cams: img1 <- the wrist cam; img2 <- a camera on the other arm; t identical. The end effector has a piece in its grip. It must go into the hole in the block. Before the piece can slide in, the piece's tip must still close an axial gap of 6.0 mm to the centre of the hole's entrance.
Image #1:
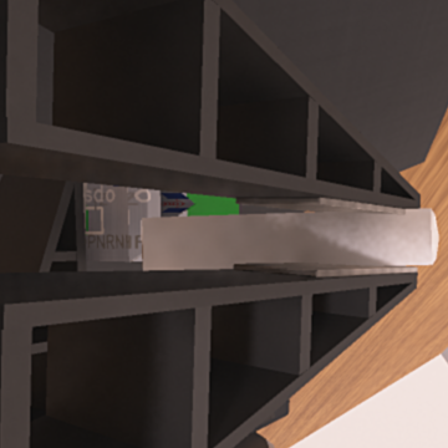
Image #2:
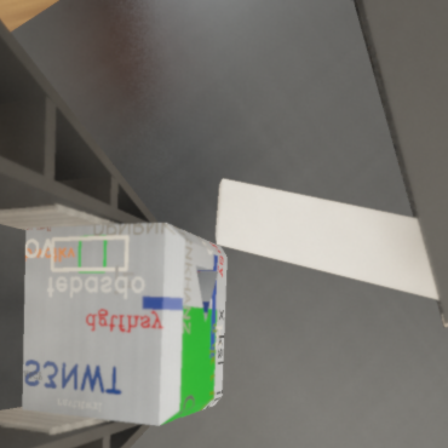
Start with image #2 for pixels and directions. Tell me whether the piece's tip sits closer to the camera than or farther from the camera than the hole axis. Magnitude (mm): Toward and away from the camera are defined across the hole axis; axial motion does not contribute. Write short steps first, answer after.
Image #2: tip at (223, 206), hole at (207, 286)
Image #1: tip at (149, 245), hole at (173, 201)
Let g be the gap along the axis, d the offset away from image #2's camera, and s the offset downward in image #2
s ≈ -13.1 mm
In image #2 it looks 2.5 mm out along the axis: 0.93 g + 0.37 d + 0.03 s = 2.5
In image #1 it looks 8.3 mm across the axis (down is positive): -1.0 d - 0.07 s = 8.3
Solving: g = 6.0 mm, d = -7.4 mm
Final answer: closer, 7.4 mm
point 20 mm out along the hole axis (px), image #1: (251, 200)
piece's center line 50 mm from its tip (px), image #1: (406, 237)
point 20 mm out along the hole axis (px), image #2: (319, 287)
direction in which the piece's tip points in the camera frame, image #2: [-0.91, -0.29, 0.31]
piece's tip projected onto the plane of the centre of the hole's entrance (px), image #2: (188, 208)
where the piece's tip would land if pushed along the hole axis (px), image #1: (125, 245)

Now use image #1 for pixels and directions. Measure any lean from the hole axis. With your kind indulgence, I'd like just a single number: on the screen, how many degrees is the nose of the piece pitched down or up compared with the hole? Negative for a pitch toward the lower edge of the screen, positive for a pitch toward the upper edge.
-2°

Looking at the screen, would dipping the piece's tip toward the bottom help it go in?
No

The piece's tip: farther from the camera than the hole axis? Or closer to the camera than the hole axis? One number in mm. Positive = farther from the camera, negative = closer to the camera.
-12.1

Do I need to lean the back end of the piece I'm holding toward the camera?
Yes.

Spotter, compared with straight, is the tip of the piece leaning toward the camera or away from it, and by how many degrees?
Toward the camera, 14°
